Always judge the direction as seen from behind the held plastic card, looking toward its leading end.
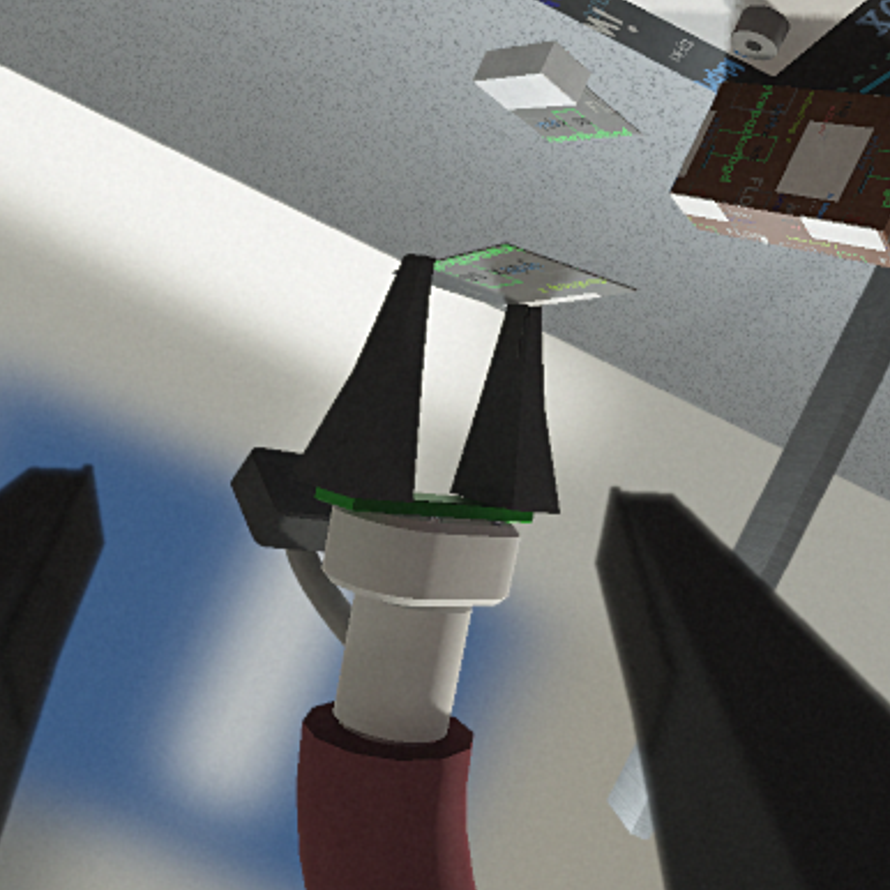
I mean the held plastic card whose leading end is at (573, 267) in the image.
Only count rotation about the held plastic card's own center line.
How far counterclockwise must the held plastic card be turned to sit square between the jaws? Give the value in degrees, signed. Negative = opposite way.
-5.6
